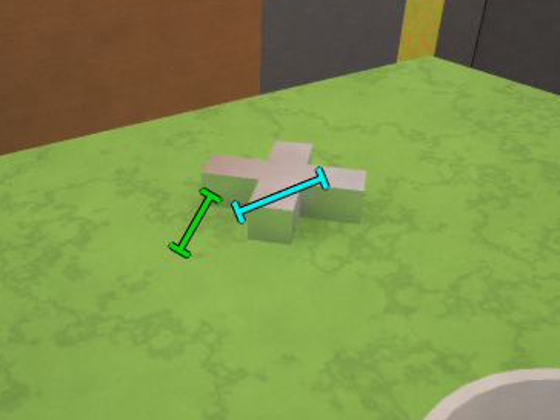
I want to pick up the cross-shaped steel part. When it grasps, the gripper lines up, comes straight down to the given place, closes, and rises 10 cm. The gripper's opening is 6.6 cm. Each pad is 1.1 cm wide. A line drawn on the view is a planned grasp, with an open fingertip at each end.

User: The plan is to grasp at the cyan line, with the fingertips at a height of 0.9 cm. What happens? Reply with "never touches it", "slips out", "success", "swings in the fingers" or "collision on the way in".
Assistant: success
